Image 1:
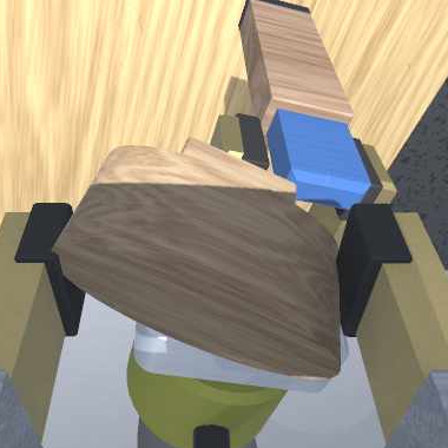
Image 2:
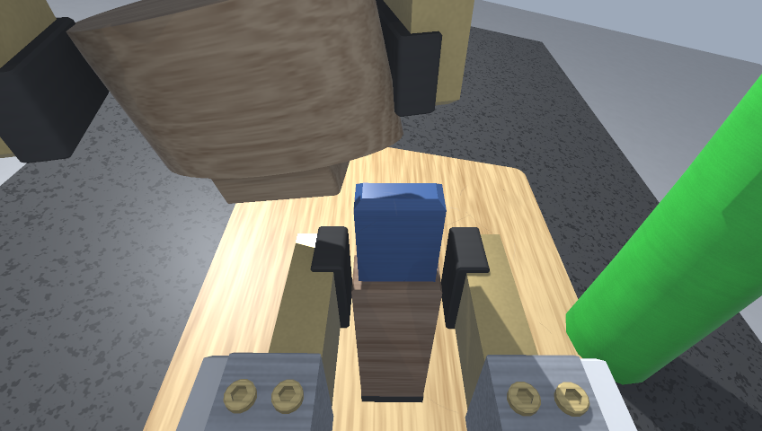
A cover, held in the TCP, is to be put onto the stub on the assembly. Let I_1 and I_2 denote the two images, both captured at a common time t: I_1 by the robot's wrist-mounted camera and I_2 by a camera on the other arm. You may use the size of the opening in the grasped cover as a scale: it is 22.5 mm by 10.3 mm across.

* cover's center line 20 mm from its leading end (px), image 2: (254, 102)
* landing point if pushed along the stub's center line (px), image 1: (229, 174)

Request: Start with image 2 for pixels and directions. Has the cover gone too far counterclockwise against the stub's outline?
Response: No

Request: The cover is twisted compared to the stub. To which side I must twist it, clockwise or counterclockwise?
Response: Counterclockwise
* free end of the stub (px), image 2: (399, 190)

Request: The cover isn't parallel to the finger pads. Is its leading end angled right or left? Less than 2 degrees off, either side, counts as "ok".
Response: right
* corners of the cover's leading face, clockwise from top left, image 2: (250, 162), (353, 151), (339, 196), (225, 204)
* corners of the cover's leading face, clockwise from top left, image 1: (189, 134), (298, 184), (267, 227), (166, 182)

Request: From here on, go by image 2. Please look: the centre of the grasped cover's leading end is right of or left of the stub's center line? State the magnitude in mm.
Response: 25.8 mm left

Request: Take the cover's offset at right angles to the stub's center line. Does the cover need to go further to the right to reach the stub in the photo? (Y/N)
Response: Y
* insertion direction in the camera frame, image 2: [0.00, 0.72, 0.69]
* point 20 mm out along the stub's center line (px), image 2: (402, 116)

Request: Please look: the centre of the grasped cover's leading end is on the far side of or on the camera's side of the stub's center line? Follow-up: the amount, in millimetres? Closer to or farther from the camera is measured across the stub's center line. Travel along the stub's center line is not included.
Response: 4.2 mm to the far side
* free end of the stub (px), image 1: (325, 195)

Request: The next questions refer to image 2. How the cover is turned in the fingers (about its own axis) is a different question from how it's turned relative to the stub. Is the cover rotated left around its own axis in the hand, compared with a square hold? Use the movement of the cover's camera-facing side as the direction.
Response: yes
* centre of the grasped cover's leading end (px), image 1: (230, 183)
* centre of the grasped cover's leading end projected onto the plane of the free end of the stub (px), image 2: (293, 188)
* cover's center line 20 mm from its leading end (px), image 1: (216, 239)
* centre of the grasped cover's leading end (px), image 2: (291, 177)
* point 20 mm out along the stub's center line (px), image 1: (343, 254)
